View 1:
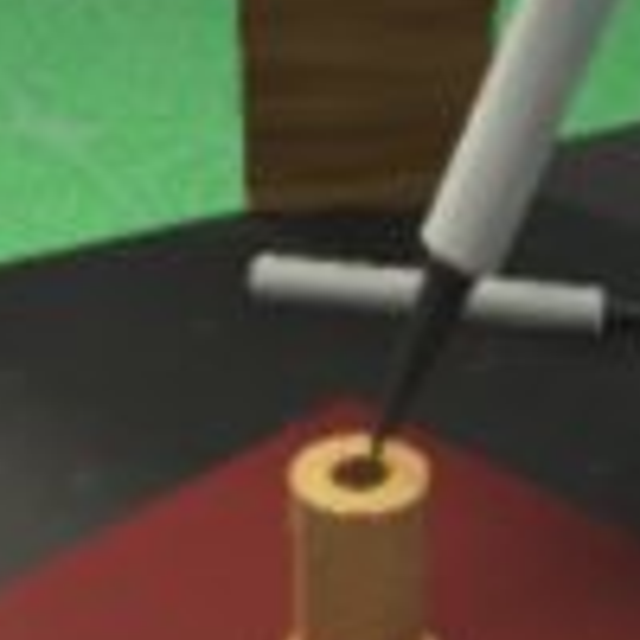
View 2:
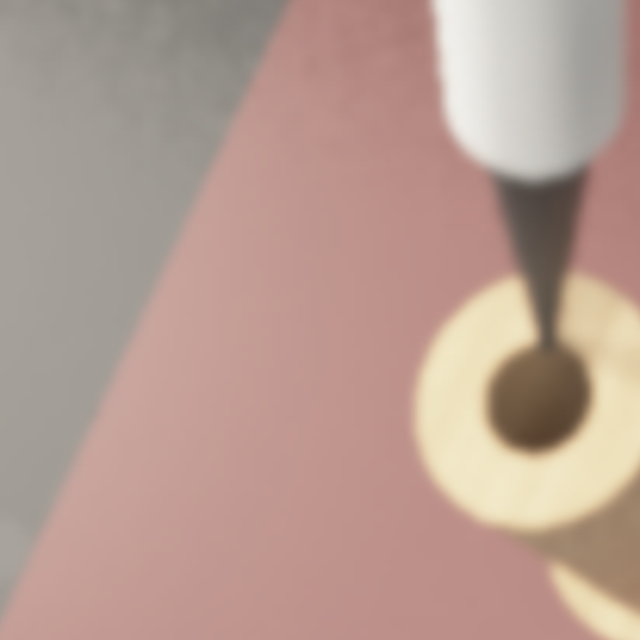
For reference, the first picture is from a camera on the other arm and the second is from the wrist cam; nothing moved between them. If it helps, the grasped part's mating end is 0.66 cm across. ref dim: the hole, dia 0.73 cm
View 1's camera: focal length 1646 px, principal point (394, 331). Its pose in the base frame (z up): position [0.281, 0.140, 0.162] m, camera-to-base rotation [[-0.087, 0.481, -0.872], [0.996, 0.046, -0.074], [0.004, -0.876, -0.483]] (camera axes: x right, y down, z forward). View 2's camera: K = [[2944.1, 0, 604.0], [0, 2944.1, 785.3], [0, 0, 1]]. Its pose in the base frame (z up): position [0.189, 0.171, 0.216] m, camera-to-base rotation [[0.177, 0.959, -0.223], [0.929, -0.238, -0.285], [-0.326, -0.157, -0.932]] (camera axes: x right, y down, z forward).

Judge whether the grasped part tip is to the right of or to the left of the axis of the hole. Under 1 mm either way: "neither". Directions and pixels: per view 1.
Right
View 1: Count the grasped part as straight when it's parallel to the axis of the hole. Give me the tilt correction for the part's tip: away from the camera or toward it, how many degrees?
Away from the camera, 3°
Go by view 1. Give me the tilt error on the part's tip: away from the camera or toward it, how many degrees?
Toward the camera, 3°
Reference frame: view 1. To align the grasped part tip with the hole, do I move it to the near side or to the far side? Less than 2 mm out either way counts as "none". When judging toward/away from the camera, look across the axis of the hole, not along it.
Near side
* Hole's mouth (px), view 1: (359, 473)
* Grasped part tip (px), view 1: (373, 455)
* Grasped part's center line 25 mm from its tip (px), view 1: (453, 268)
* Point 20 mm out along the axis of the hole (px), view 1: (358, 317)
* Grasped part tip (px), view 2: (546, 341)
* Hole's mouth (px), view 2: (538, 398)
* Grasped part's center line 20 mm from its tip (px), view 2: (539, 171)
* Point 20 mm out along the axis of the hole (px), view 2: (407, 292)
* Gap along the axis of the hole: 0.4 mm
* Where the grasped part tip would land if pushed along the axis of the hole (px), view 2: (548, 343)
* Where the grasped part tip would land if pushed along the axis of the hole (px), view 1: (373, 458)
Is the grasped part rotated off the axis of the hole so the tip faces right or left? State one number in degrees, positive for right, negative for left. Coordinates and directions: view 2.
-19
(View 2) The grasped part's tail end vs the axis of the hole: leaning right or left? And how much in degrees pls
Right, 19°
